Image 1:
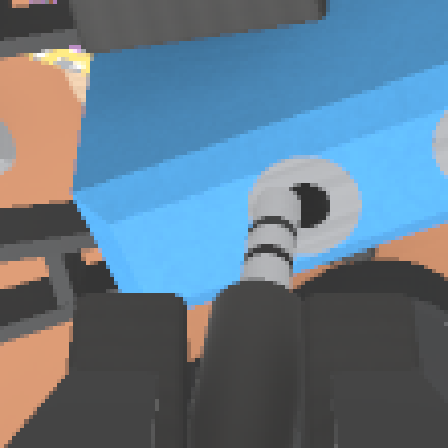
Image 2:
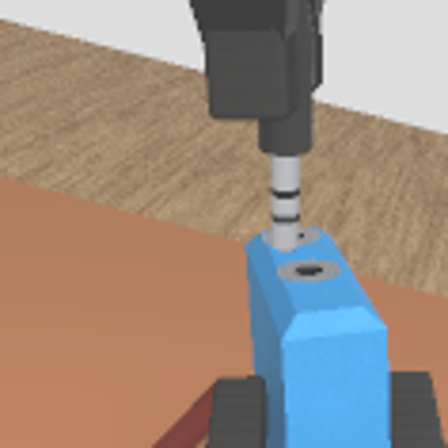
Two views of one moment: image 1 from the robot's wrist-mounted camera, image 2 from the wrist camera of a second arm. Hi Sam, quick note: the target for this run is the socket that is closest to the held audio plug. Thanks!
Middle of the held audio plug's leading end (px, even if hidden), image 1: [278, 202]
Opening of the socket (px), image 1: [304, 205]
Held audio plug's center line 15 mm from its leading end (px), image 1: [258, 328]
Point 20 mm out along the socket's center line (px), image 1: [312, 356]
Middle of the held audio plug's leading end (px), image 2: [285, 248]
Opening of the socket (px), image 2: [308, 270]
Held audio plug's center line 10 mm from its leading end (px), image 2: [285, 176]
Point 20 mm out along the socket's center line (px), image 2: [301, 122]
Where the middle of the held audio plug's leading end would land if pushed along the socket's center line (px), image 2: [286, 275]
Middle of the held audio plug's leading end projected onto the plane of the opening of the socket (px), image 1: [277, 176]

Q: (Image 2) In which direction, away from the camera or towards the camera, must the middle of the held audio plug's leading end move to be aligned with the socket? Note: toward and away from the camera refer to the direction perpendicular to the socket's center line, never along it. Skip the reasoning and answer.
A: Away

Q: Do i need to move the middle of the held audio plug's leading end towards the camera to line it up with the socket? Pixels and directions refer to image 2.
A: No

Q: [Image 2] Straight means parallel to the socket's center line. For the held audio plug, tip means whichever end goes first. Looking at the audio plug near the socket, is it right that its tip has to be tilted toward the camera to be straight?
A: Yes

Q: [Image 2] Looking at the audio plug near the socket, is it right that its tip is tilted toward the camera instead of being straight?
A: No

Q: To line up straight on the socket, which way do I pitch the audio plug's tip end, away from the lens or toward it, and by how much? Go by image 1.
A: Away from the lens, 4°

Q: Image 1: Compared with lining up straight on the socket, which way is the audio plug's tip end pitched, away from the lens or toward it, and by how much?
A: Toward the lens, 4°
